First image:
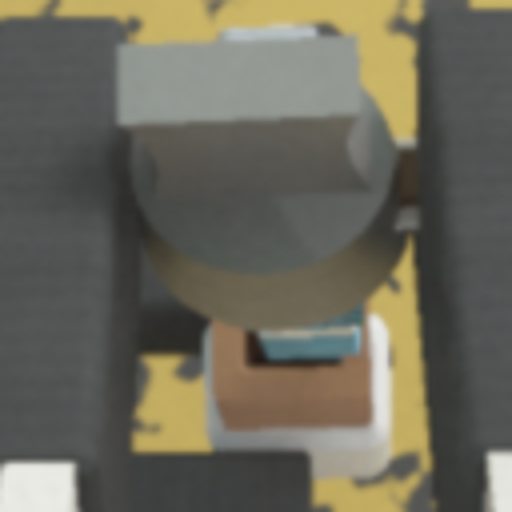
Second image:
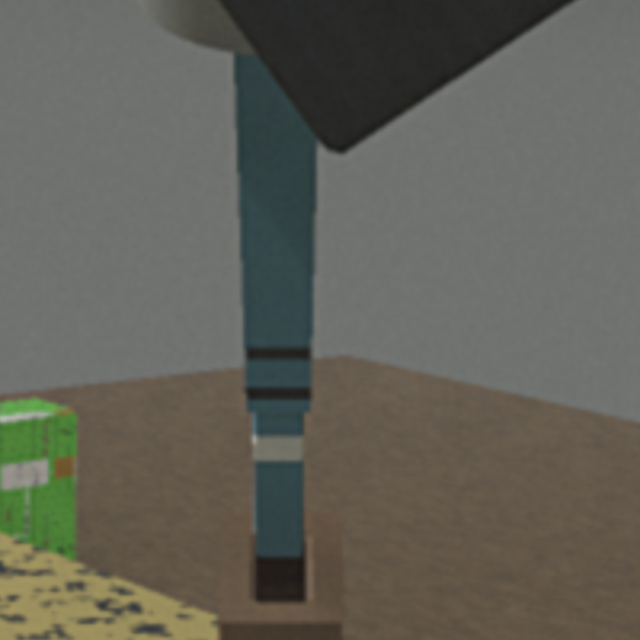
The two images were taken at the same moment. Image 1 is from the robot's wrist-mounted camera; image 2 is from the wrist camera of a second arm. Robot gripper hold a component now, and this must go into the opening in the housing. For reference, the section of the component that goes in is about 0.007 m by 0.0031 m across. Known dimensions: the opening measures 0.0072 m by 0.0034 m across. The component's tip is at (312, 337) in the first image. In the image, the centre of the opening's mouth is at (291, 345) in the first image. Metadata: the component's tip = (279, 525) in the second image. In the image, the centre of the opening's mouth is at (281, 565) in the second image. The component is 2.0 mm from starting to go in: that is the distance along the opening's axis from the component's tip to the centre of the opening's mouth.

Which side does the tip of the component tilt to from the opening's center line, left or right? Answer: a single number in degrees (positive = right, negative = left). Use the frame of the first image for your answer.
2
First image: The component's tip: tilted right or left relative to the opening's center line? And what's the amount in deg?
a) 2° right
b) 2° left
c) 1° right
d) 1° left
a
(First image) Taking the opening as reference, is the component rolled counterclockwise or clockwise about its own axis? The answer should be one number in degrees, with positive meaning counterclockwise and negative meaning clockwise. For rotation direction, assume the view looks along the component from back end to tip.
0
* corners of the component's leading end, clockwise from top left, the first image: (266, 318), (358, 315), (360, 356), (267, 359)
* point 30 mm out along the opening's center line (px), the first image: (275, 248)
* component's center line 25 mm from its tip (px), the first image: (289, 255)
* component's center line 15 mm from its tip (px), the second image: (278, 329)
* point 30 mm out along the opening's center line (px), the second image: (281, 134)
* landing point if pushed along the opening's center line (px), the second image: (279, 550)
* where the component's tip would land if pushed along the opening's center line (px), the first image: (313, 343)
